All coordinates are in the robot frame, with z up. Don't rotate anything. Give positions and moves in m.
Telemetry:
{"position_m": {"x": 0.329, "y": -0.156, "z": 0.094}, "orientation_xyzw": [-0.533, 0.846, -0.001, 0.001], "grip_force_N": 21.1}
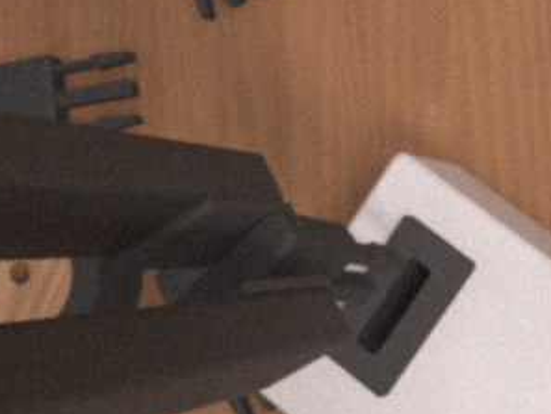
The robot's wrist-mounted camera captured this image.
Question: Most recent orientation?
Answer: [-0.533, 0.846, -0.001, 0.001]
